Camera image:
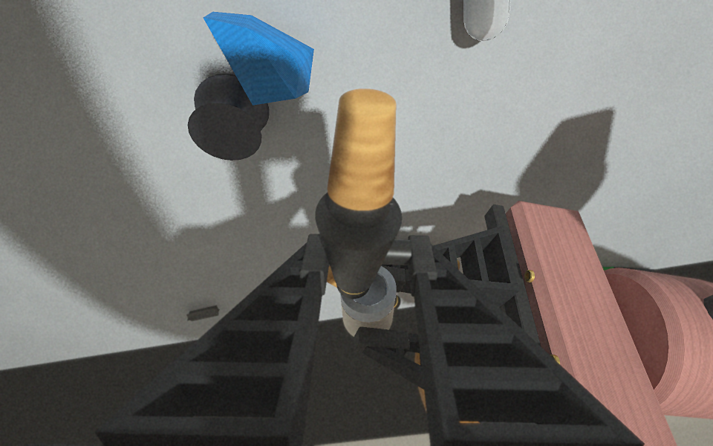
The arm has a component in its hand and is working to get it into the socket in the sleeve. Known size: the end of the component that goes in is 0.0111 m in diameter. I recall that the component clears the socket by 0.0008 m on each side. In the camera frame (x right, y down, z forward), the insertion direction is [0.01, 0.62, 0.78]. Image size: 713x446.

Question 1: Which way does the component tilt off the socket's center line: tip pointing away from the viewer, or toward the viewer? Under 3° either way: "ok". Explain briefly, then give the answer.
If it were straight, the component would be seen about 29° from end-on
It's seen about 29° from end-on
Its tail end leans 29 - 29 = 0°
Answer: ok
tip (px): (353, 284)
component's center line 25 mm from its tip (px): (356, 240)
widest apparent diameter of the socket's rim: 38 px
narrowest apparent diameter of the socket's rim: 33 px
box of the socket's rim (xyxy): [349, 271, 386, 304]
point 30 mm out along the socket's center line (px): (368, 234)
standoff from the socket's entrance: 2.6 mm
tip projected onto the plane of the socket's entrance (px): (353, 288)
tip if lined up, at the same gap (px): (368, 283)
